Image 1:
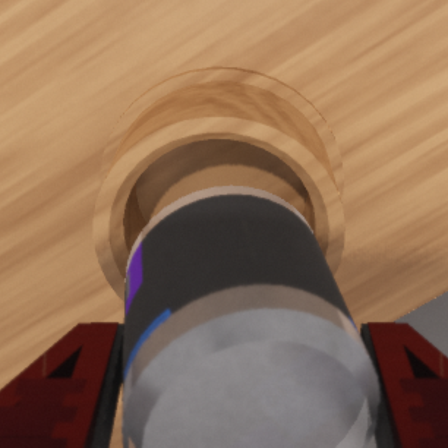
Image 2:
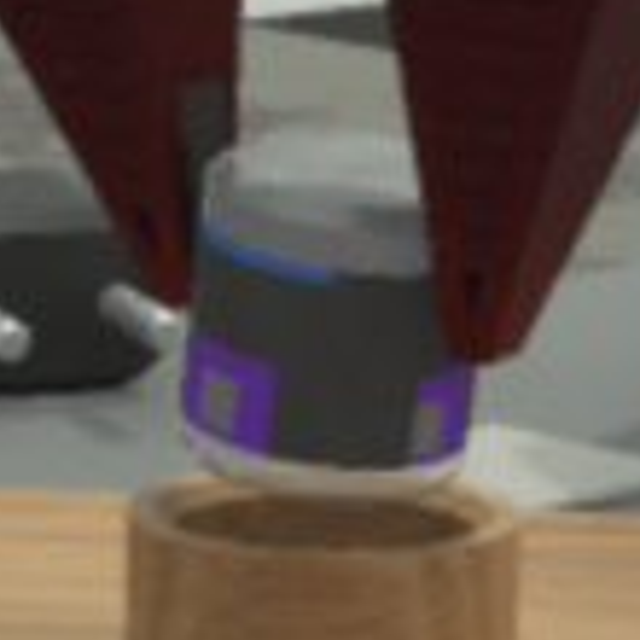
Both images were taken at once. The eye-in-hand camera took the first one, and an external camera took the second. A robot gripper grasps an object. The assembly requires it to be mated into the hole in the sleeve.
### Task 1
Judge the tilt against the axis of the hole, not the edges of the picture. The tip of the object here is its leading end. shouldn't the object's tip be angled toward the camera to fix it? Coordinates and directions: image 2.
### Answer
yes
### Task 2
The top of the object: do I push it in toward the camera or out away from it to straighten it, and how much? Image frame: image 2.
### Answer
Out away from the camera, 6 degrees
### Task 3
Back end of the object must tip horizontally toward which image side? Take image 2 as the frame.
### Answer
Left
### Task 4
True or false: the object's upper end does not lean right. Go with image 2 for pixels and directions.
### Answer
false
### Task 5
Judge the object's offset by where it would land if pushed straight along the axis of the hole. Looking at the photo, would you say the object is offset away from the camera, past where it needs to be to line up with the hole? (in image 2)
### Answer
No
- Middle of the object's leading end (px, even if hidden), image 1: (222, 265)
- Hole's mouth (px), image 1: (219, 234)
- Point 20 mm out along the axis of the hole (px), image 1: (213, 328)
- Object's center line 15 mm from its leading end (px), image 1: (238, 341)
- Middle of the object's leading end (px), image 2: (317, 464)
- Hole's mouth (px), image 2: (323, 510)
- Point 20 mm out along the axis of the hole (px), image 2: (328, 297)
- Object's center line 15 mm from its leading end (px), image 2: (338, 309)
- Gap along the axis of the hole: 4.8 mm
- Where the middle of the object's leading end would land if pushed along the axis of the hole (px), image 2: (316, 514)
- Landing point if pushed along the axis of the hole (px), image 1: (223, 245)
